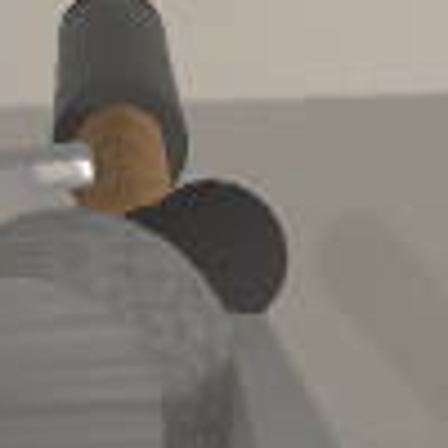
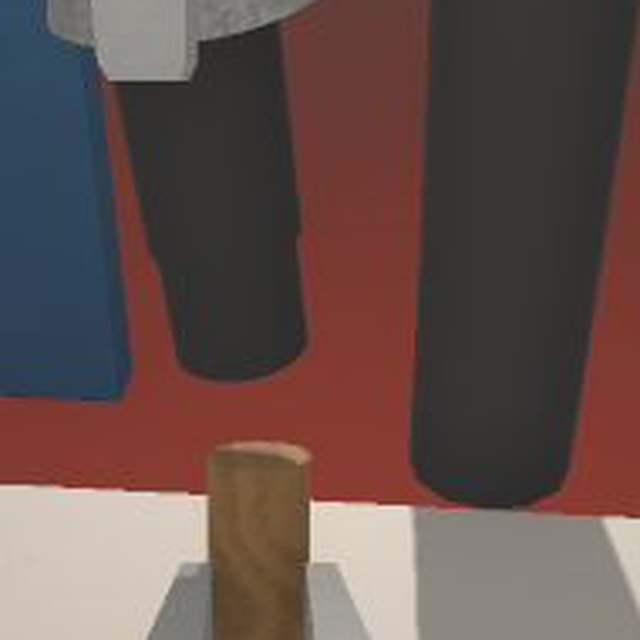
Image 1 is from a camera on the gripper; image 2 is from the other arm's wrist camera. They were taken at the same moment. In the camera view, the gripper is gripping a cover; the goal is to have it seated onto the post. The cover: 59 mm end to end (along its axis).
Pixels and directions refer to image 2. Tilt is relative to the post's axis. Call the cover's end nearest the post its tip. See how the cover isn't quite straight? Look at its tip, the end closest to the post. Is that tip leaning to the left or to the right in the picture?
Right

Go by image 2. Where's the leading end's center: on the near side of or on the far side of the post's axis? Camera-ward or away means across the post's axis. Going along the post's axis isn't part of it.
far side

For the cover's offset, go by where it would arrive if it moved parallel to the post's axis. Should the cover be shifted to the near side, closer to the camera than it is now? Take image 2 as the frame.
Yes

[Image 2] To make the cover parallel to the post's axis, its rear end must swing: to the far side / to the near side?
far side

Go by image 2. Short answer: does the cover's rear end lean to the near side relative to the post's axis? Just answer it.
yes

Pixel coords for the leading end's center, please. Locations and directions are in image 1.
(214, 253)

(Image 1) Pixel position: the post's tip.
(127, 256)

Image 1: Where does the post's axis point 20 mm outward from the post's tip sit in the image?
(132, 311)

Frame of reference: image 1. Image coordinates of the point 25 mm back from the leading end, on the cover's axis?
(148, 311)

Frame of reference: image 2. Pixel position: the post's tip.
(258, 455)

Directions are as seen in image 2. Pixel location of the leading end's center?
(241, 347)

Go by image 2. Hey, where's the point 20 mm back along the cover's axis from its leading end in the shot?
(220, 209)

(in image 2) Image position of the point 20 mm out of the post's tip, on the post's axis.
(258, 301)

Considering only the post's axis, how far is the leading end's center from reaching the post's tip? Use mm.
12.2 mm

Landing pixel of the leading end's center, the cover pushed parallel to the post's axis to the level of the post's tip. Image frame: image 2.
(242, 434)

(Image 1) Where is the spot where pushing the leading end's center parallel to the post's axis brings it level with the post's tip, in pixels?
(207, 222)

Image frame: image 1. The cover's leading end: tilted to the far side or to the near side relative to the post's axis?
far side

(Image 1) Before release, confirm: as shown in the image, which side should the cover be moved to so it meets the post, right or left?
Left

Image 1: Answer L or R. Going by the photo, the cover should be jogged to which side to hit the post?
L
